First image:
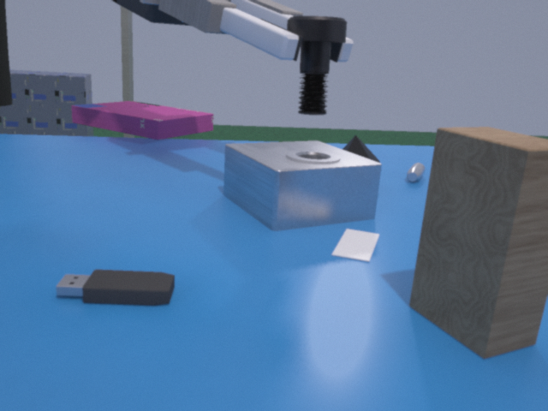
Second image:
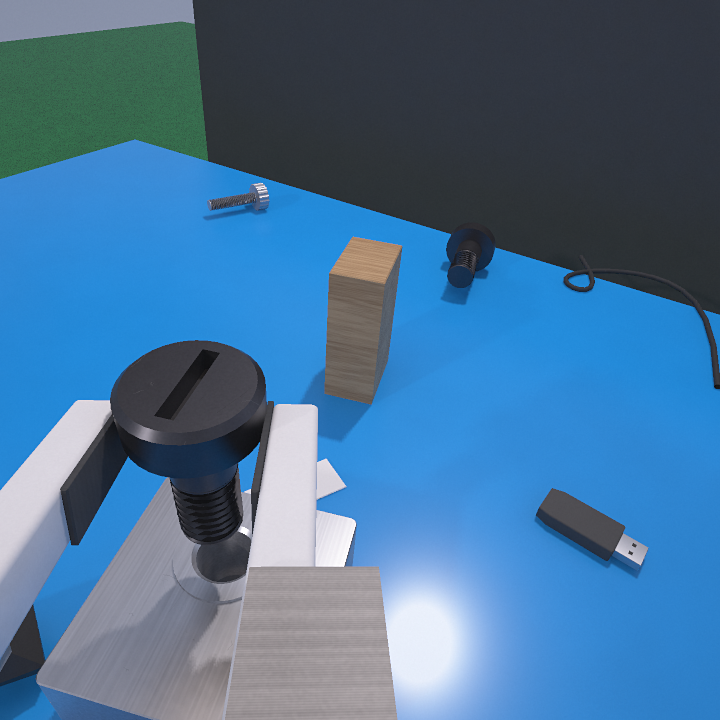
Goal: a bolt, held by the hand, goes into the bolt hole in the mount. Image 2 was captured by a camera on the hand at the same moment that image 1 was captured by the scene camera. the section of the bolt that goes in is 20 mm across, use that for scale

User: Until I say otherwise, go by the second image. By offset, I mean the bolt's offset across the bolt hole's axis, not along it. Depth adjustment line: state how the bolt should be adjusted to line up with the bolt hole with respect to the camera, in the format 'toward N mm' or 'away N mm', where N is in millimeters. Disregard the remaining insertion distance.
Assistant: away 4.9 mm
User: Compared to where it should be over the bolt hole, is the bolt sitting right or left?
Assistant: left
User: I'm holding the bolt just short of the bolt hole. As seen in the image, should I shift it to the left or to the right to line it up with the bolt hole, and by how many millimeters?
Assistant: To the right, 2.8 mm
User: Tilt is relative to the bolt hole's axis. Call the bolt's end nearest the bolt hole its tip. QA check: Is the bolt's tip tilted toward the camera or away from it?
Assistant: The tip is tilted 2° away from the camera.
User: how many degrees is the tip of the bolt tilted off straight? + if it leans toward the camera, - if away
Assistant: -2°
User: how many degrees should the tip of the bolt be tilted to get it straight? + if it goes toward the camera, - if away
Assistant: +2°
